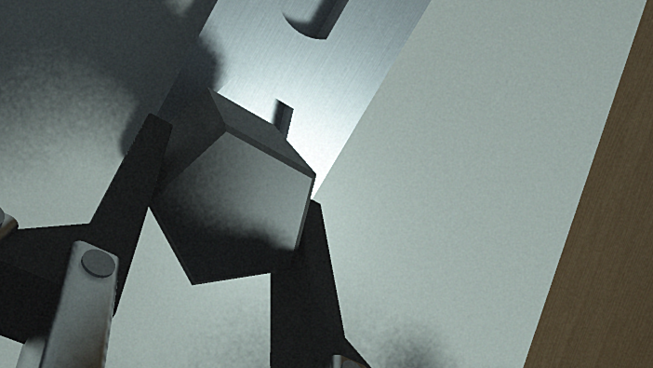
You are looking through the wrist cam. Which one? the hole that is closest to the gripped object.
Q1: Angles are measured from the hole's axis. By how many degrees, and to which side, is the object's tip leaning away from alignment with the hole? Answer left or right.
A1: 2.4 degrees, right
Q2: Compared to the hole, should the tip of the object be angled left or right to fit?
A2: Left.
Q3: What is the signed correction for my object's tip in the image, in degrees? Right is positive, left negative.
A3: -2.4°
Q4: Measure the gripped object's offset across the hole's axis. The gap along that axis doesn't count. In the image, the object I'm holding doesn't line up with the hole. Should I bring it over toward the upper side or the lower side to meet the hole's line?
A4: lower
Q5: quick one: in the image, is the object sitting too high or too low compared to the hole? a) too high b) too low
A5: a
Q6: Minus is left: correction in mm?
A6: 12.6 mm
